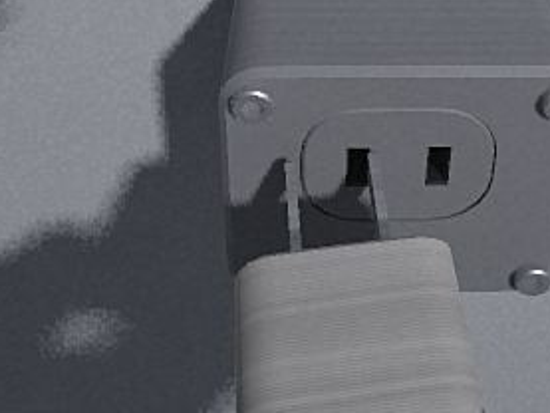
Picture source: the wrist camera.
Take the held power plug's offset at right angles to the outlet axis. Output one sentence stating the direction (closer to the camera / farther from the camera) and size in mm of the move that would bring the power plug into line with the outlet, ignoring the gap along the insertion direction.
Move it 2 mm farther from the camera.
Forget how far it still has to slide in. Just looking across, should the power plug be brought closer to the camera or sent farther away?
farther away
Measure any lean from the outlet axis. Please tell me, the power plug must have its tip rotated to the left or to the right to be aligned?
To the right.
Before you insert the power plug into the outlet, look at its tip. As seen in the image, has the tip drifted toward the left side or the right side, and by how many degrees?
The left side, 5 degrees
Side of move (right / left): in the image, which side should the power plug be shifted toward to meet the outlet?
Right
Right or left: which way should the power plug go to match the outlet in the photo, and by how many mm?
Right, 10 mm
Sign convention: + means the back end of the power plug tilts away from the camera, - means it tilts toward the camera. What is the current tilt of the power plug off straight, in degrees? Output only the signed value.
+11
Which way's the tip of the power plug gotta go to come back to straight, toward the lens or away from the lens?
Away
